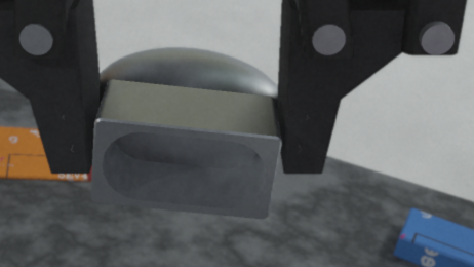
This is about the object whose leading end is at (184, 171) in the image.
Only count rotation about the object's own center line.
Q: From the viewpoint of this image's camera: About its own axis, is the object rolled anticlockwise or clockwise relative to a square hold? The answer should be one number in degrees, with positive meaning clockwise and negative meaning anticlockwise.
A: +7

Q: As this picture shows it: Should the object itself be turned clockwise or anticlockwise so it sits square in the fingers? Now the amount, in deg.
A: anticlockwise, 7 degrees

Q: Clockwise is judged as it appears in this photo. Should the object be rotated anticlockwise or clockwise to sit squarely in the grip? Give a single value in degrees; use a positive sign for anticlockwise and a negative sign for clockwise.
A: +7
